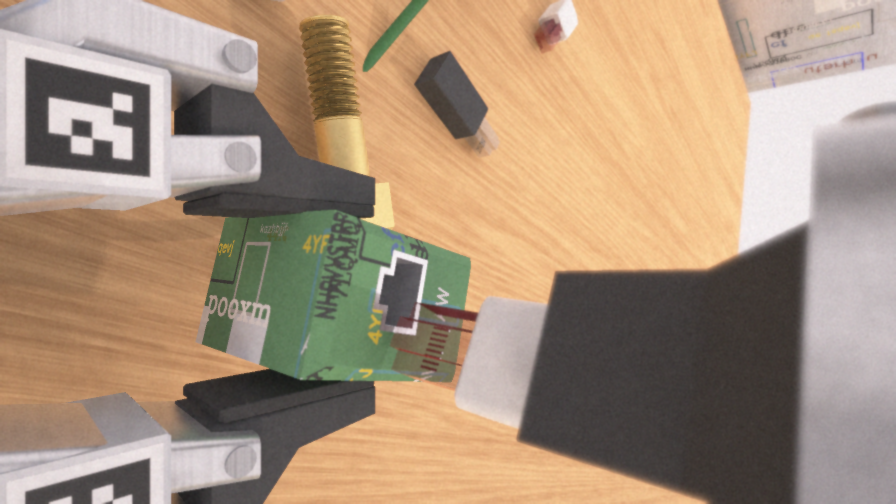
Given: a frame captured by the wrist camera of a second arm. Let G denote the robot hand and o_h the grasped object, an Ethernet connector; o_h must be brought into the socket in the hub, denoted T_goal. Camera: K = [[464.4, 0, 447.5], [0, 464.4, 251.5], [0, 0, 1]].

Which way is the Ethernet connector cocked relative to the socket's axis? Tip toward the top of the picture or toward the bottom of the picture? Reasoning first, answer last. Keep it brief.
Tip at [414, 340]
20 mm back along its center line: [518, 365]
If it were straight, that would be at [515, 360]
The difference has a component of 4.6 px toward the bottom of the picture
At about 7.22 px/mm, that's 4.6 / 7.22 = 0.6 mm
Its back end leans asin(0.6 / 20) = 2° that way, so its tip points toward the top of the picture
Answer: Up

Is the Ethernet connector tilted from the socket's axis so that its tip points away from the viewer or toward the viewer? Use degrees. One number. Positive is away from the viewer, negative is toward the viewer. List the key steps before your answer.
Tip at [414, 340]
20 mm back along its center line: [518, 365]
If it were straight, that would be at [515, 360]
The difference has a component of 3.7 px away from the viewer
At about 3.71 px/mm, that's 3.7 / 3.71 = 1.0 mm
Its back end leans asin(1.0 / 20) = 3° that way, so its tip points toward the viewer
Answer: -3

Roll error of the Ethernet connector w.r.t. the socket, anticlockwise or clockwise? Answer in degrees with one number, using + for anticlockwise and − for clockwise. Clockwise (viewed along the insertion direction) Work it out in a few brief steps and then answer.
Across its tip, its midline runs from [402, 374] to [425, 308]
Matched to the socket, that would run from [407, 375] to [420, 306]
So it's rolled about 13° clockwise
Answer: -13

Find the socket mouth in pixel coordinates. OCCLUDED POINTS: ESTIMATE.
[404, 293]

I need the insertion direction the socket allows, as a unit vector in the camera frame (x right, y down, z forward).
[-0.76, -0.02, 0.65]

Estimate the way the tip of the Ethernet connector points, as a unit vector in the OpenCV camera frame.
[-0.78, -0.06, 0.62]

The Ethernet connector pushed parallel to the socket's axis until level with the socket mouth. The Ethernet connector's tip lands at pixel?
[398, 337]

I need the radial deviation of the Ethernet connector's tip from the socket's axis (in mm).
7.7 mm
